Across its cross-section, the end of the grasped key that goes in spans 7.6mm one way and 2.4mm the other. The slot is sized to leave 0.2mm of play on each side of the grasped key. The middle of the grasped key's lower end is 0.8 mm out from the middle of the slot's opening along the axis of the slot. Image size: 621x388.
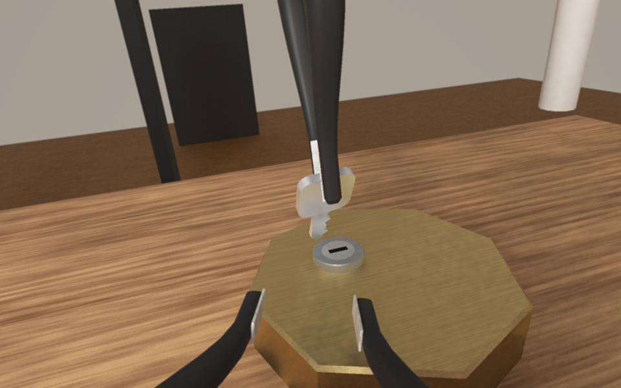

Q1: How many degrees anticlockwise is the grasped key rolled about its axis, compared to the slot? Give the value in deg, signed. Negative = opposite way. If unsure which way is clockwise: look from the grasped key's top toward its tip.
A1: 5
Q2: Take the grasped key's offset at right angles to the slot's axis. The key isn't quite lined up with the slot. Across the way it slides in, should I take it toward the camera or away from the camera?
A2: toward
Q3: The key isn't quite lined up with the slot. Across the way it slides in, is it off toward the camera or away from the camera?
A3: away
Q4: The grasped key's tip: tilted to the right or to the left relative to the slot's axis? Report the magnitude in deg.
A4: 7 degrees left
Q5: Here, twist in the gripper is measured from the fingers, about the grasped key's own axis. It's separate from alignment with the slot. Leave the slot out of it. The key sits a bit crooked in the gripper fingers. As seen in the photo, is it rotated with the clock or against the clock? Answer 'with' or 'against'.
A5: against
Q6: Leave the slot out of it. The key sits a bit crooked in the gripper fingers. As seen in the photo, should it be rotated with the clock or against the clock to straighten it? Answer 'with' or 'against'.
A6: with
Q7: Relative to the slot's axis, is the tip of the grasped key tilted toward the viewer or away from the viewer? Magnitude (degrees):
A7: 28 degrees away
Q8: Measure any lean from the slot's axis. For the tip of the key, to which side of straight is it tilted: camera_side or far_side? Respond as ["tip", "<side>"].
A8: ["tip", "far_side"]
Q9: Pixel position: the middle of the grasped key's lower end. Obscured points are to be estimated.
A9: (317, 236)
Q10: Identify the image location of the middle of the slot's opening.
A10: (338, 249)
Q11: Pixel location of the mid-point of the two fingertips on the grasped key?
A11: (327, 195)
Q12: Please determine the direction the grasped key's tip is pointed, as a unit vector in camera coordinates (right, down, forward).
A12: [-0.06, 0.60, 0.80]
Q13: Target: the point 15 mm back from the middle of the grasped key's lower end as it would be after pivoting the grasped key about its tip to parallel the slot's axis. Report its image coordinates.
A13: (315, 205)
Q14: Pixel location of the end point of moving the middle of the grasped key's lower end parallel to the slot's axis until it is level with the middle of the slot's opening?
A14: (318, 238)
